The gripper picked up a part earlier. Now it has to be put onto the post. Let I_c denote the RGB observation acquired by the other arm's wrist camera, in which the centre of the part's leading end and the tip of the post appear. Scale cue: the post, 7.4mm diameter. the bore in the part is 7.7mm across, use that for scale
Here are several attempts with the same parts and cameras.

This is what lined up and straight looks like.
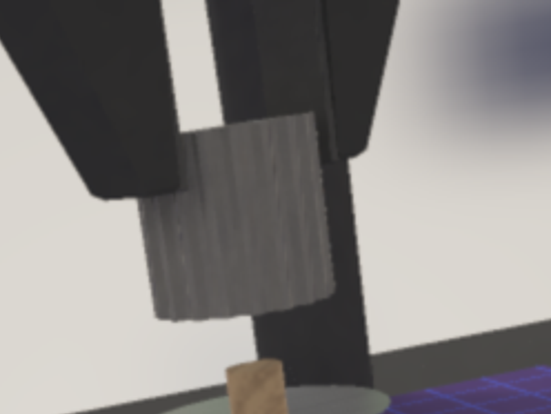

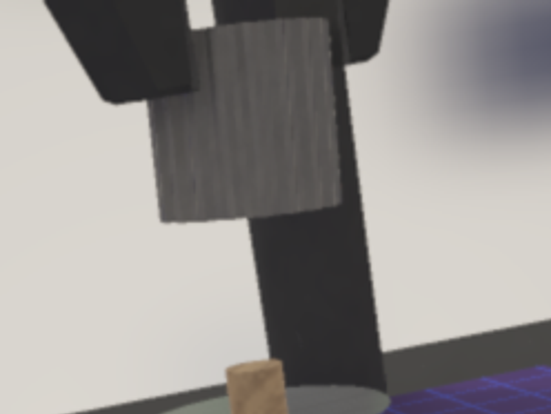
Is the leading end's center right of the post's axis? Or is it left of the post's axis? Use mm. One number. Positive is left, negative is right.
-2.3

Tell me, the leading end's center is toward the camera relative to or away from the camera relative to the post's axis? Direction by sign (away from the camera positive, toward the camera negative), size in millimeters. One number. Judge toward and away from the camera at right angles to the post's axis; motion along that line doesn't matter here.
2.3

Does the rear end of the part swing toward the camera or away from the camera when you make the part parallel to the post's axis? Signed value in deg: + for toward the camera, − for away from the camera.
1

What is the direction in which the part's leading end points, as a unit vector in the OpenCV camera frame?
[0.10, 0.95, 0.28]

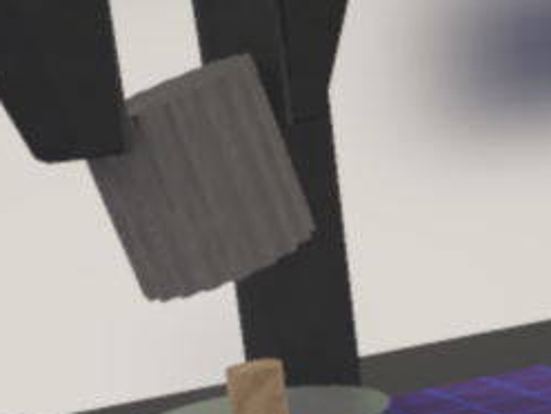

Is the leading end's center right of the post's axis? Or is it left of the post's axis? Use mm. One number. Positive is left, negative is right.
1.3

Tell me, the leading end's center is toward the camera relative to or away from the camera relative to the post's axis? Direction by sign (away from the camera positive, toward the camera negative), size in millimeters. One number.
-0.9

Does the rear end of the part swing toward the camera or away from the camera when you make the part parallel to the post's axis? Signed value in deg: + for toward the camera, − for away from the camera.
-8

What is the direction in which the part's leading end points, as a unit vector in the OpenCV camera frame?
[0.38, 0.84, 0.38]

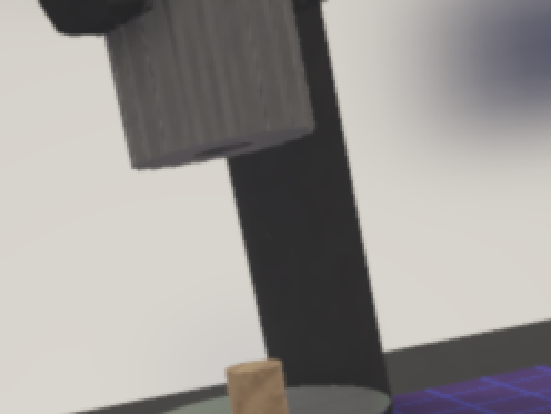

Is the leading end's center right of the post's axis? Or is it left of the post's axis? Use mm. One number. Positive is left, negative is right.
0.0

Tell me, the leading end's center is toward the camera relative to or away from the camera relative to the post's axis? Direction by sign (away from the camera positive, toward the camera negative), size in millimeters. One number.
0.0

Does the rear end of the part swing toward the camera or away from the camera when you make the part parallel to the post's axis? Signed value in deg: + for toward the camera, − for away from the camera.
7

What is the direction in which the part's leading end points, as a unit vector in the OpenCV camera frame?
[0.20, 0.97, 0.16]
